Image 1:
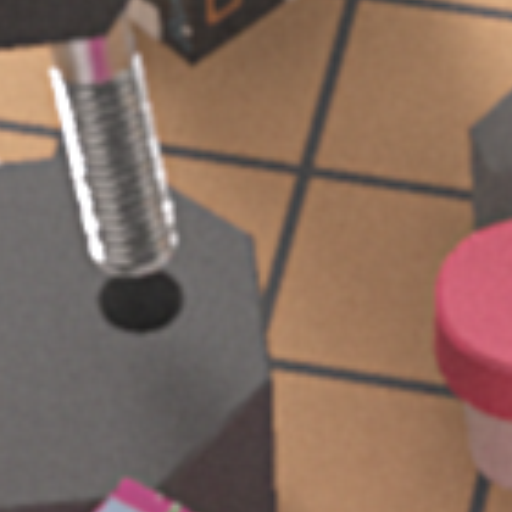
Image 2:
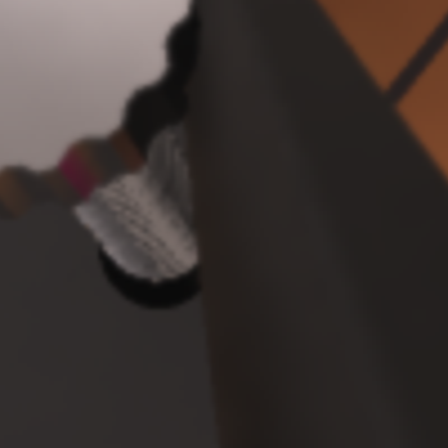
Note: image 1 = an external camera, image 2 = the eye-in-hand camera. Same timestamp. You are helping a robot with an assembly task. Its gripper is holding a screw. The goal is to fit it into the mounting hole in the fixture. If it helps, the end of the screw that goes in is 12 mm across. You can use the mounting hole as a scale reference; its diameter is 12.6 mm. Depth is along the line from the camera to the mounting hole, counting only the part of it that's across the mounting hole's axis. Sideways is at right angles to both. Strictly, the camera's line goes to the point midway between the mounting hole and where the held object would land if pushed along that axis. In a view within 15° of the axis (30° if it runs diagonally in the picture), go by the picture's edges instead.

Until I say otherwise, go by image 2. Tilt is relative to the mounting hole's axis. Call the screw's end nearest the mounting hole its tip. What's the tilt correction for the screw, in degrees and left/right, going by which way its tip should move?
14° left

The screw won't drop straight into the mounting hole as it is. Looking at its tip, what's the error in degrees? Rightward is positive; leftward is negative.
+14°

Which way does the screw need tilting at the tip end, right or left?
Left
